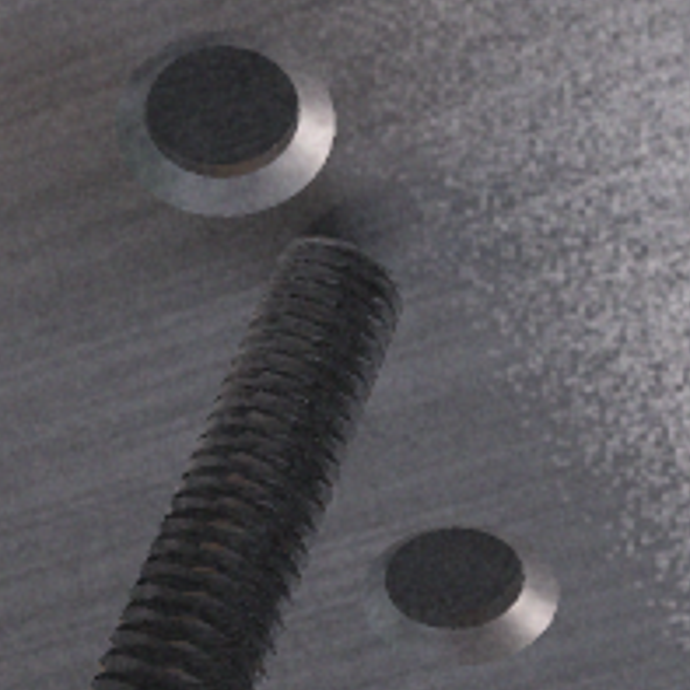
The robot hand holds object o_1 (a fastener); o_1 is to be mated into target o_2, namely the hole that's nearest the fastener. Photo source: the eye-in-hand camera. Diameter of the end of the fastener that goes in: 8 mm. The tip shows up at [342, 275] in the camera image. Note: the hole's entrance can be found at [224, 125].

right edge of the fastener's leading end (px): [404, 292]
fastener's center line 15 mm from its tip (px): [256, 487]
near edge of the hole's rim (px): [209, 59]
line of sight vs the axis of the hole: 32.6°
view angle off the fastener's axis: 56.9°
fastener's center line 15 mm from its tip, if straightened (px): [386, 456]
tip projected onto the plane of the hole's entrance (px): [337, 255]
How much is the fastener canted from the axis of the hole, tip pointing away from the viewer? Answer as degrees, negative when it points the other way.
-14.2
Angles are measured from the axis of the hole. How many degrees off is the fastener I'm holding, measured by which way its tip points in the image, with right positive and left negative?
28.7°
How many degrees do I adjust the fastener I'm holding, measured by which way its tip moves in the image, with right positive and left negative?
-28.7°
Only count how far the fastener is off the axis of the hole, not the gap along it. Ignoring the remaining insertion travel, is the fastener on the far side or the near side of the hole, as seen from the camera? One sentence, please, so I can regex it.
It is on the far side.
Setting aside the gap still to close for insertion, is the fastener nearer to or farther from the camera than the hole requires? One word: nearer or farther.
farther
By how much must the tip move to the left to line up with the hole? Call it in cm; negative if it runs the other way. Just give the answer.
0.52
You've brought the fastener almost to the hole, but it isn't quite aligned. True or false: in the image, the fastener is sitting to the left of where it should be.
False
